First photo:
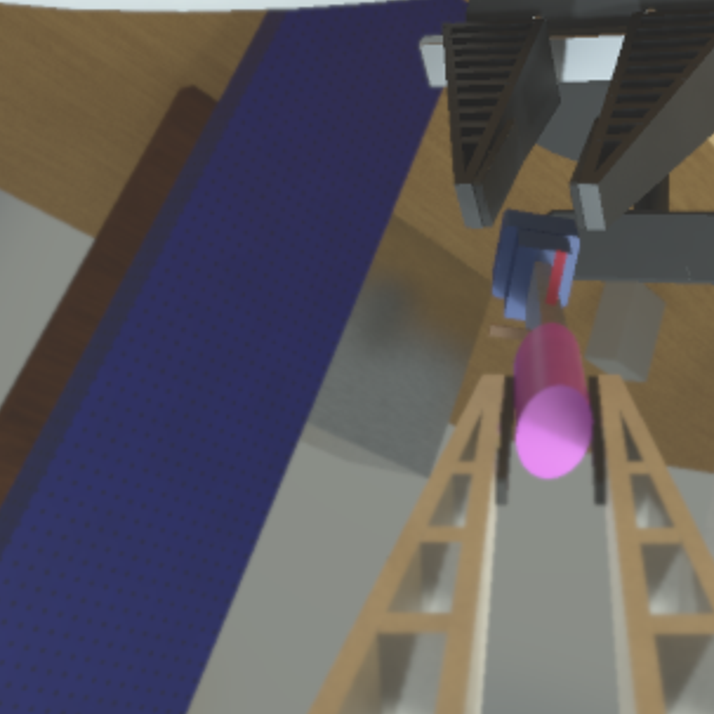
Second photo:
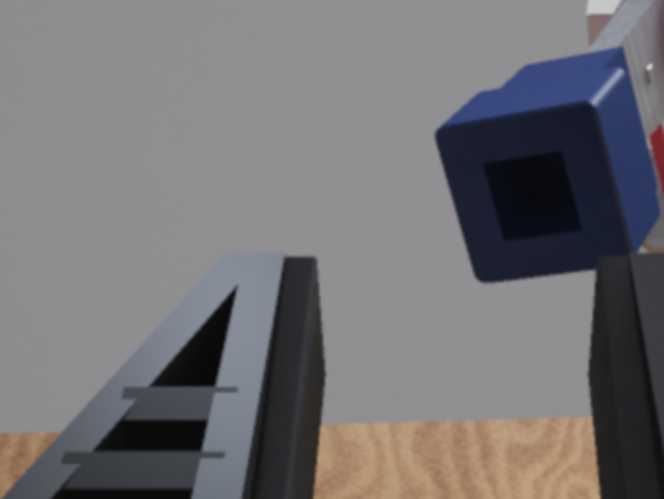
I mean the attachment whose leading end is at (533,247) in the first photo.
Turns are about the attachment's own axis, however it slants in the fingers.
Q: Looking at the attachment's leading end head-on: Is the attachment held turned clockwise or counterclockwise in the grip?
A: counterclockwise

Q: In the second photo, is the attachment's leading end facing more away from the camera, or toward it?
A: toward

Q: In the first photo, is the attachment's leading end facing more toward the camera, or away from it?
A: away
